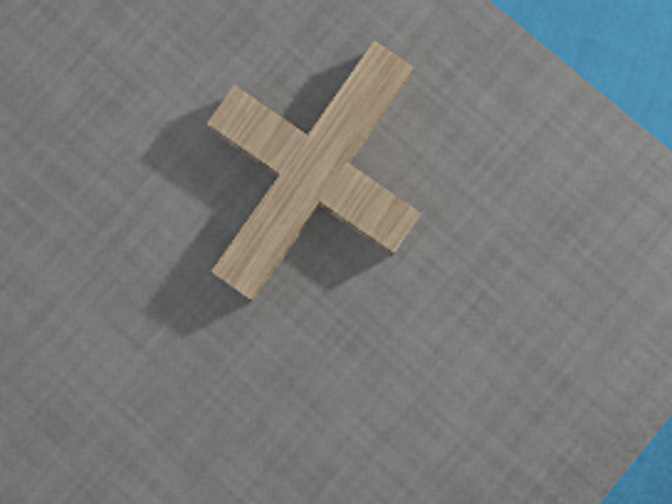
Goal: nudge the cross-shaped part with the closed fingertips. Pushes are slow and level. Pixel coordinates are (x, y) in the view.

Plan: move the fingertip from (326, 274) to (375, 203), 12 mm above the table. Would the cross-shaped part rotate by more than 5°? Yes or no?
Yes
